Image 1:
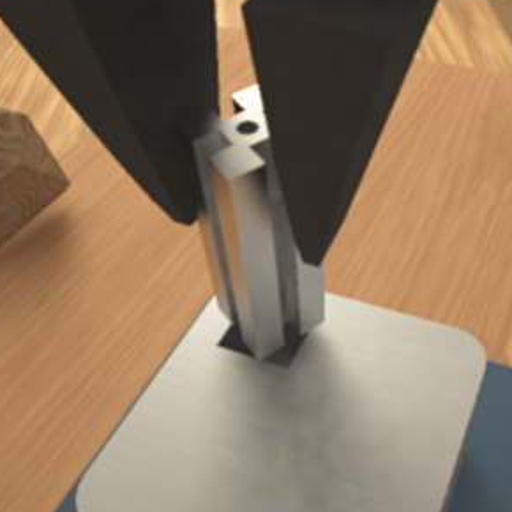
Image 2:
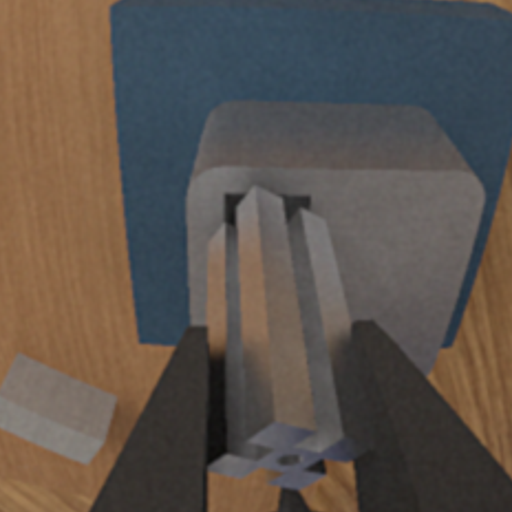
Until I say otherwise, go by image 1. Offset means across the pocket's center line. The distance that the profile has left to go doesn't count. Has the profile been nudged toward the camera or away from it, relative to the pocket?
Away from it

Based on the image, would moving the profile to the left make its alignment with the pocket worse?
No

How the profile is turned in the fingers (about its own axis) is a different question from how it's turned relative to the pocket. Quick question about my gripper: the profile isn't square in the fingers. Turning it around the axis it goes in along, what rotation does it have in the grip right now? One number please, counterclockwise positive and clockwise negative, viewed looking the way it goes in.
-32°

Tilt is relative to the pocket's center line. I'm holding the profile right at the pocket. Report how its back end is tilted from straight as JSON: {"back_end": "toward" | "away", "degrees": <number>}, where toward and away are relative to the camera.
{"back_end": "toward", "degrees": 7}

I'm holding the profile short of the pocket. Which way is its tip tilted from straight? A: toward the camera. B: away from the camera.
B

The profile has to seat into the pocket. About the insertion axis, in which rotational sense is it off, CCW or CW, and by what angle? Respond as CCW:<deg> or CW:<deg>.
CW:32

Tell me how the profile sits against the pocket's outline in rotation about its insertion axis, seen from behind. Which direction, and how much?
Clockwise, 32 degrees

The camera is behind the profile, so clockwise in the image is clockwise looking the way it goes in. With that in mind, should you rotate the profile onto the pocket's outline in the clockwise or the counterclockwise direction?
Rotate it in the counterclockwise direction.
